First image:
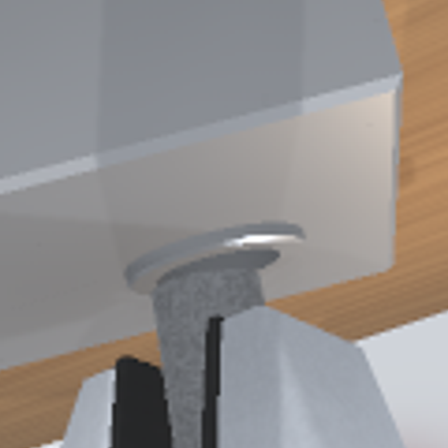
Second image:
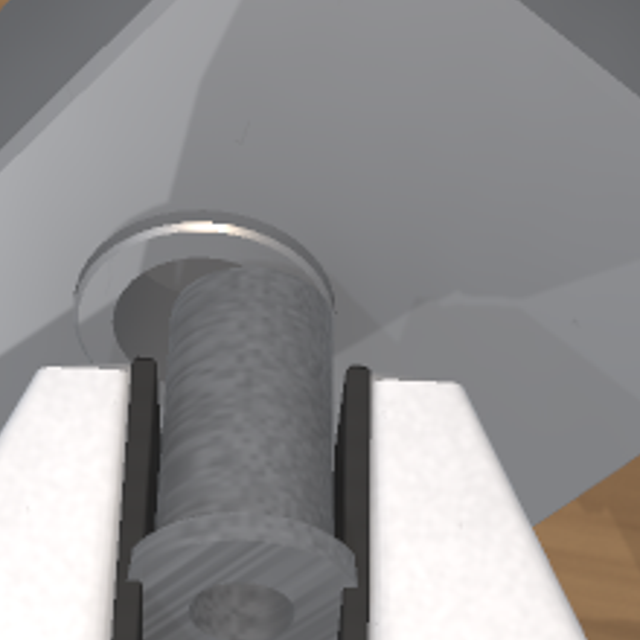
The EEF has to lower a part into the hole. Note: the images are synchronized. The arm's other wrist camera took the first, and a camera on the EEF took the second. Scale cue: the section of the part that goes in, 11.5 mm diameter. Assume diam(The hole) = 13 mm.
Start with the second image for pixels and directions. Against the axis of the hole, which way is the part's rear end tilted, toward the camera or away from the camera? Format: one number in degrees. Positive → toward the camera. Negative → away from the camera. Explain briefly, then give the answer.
Tip at (251, 321)
20 mm back along its center line: (243, 558)
If it were straight, that would be at (242, 540)
The difference has a component of 19.0 px away from the camera
At about 10.34 px/mm, that's 19.0 / 10.34 = 1.8 mm
Its rear end leans asin(1.8 / 20) = 5° that way, so its tip points toward the camera
=> -5
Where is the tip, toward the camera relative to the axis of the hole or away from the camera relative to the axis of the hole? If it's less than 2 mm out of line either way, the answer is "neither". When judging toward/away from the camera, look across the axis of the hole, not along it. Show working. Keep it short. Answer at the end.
The second image: tip at (251, 321), hole at (203, 325)
The first image: tip at (206, 285), hole at (218, 269)
Let g be the gap along the axis, d the offset away from the second image's camera, and s the offset to the right in the second image
s ≈ 3.4 mm
In the second image it looks -0.5 mm out along the axis: 0.69 g + 0.73 d - 0.01 s = -0.5
In the first image it looks 1.4 mm out along the axis: 0.98 g - 0.16 d + 0.15 s = 1.4
Solving: g = 0.7 mm, d = -1.3 mm
=> neither
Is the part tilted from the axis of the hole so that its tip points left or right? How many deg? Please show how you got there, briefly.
Tip at (251, 321)
20 mm back along its center line: (243, 558)
If it were straight, that would be at (242, 540)
The difference has a component of 2.2 px right
At about 15.81 px/mm, that's 2.2 / 15.81 = 0.1 mm
Its rear end leans asin(0.1 / 20) = 0° that way
=> 0°
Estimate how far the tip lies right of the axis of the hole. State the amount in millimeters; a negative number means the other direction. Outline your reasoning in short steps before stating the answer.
Tip at (251, 321), hole at (203, 325)
Gap along the axis ≈ 0.7 mm
Pushed straight in, it lands at (252, 315)
Its miss has a component of 47.7 px right
Scale that way ≈ 14.03 px/mm
Offset = 47.7 / 14.03 = 3.4 mm
=> 3.4
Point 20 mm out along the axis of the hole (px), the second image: (188, 542)
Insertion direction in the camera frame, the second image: [0.01, -0.64, 0.77]
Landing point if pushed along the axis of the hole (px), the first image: (204, 279)
